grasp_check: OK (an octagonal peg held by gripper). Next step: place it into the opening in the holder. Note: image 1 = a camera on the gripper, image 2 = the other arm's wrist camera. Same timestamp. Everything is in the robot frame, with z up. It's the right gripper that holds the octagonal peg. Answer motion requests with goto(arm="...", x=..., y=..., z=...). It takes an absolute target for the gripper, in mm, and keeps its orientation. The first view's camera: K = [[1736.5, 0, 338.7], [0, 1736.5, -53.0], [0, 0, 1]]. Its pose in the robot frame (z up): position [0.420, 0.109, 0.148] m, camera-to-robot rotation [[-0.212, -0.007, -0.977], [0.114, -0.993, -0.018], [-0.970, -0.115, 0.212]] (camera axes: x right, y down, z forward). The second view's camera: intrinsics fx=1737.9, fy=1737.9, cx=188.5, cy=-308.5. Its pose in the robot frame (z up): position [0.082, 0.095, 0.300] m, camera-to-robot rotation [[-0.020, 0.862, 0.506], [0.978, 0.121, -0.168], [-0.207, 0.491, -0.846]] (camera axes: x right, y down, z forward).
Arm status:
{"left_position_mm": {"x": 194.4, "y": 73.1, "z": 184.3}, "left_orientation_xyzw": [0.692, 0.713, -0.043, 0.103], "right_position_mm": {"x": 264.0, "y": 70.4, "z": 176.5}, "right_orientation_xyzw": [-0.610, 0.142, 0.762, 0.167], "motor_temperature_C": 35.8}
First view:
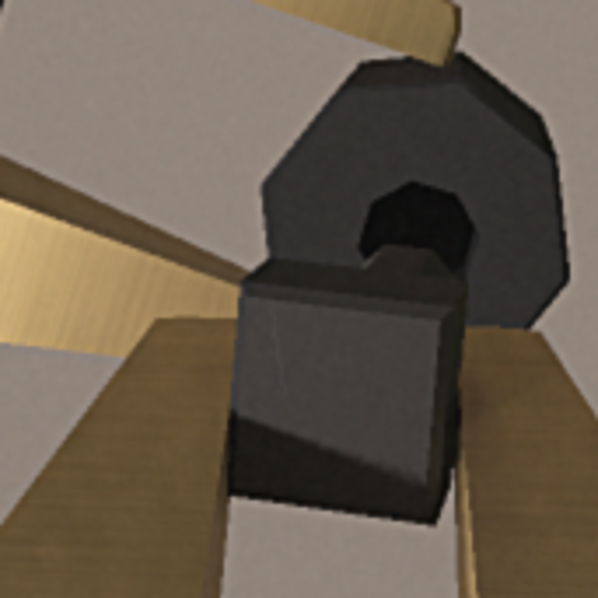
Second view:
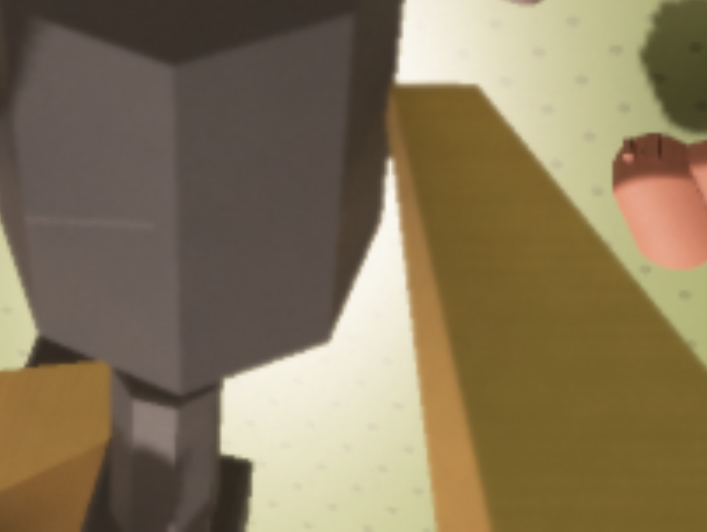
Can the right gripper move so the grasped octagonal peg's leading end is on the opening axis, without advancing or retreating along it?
goto(arm="right", x=264.0, y=72.1, z=176.2)
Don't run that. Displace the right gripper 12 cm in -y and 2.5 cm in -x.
goto(arm="right", x=239.0, y=-49.6, z=176.5)
